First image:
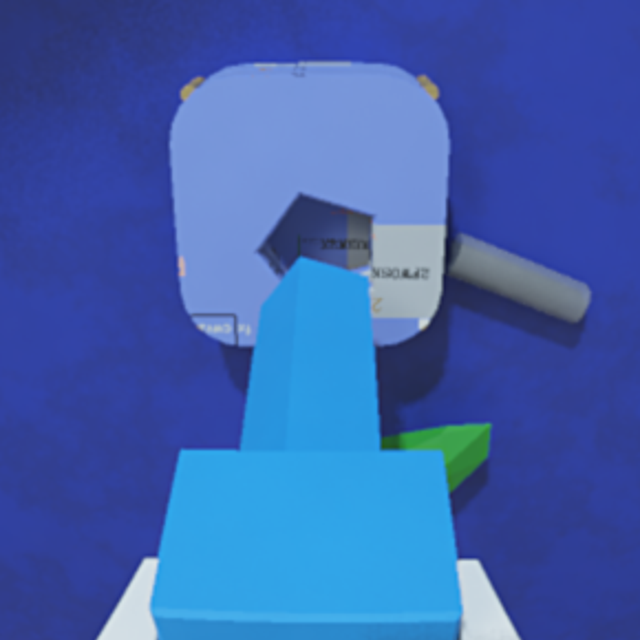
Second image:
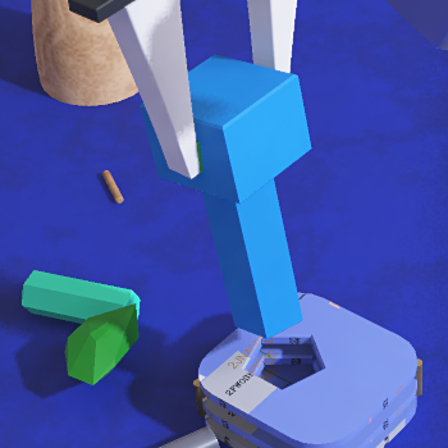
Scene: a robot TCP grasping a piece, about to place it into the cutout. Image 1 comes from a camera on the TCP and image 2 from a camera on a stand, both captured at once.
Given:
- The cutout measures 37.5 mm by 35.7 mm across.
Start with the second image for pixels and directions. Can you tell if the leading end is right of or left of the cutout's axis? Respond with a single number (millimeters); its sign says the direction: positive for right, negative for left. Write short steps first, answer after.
Leading end at (270, 318), cutout at (284, 358)
Gap along the axis ≈ 22.1 mm
Pushed straight in, it lands at (273, 352)
Its miss has a component of 10.3 px left
Scale that way ≈ 2.11 px/mm
Offset = 10.3 / 2.11 = 4.9 mm
Answer: -4.9
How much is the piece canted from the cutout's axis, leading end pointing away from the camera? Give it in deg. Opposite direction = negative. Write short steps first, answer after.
If it were straight, the piece would be seen about 48° from end-on
It's seen about 54° from end-on
Its rear end leans 54 - 48 = 6° farther from the camera, so its leading end points closer to the camera
Answer: -6
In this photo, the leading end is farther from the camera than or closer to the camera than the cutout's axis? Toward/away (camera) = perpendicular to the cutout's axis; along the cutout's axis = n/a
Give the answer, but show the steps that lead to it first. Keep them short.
The second image: leading end at (270, 318), cutout at (284, 358)
The first image: leading end at (319, 303), cutout at (321, 253)
Let g be the gap along the axis, d the offset away from the second image's camera, and s the offset to the right in the second image
s ≈ -4.9 mm
In the second image it looks 19.2 mm out along the axis: 0.72 g + 0.69 d = 19.2
In the first image it looks 0.2 mm across the axis (right is positive): -0.7 d - 0.71 s = 0.2
Solving: g = 22.2 mm, d = 4.7 mm
Answer: Farther
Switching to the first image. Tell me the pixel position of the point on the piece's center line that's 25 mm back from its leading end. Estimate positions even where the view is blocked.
(318, 356)
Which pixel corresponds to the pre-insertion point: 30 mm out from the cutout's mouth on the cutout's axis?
(319, 293)
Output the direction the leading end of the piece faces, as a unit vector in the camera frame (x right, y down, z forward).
[0.01, -0.58, 0.82]
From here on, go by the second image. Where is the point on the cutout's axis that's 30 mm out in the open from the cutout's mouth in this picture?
(280, 311)
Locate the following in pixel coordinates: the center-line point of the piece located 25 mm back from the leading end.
(260, 274)
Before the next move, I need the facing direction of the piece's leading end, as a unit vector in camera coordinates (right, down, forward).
[0.15, 0.75, 0.64]
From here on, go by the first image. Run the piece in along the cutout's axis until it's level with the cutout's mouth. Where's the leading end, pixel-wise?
(320, 274)
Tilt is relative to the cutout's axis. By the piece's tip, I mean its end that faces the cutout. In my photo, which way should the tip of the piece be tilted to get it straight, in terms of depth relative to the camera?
Away from the camera
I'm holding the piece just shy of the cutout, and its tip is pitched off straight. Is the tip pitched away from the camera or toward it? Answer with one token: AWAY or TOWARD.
TOWARD
